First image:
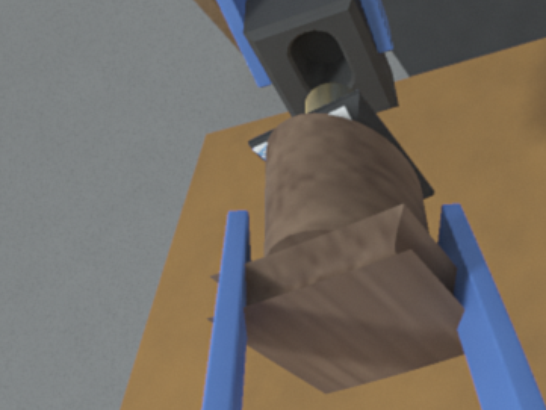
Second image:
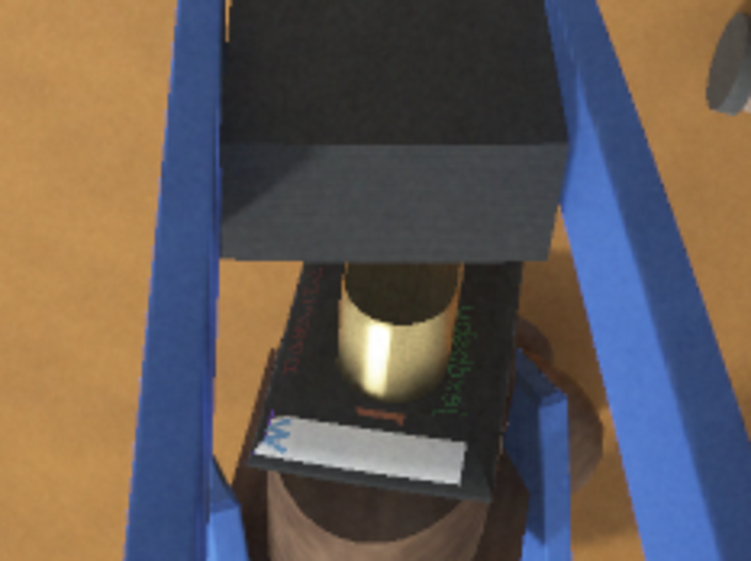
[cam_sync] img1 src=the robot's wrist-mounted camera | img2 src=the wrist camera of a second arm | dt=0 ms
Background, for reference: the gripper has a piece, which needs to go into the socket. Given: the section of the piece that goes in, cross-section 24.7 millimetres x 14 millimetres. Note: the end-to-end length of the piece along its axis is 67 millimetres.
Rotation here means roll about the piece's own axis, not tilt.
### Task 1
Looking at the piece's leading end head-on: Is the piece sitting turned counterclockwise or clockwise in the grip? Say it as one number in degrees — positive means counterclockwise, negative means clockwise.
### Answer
-32
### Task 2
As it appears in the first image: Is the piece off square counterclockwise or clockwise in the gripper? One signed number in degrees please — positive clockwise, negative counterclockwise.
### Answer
-32
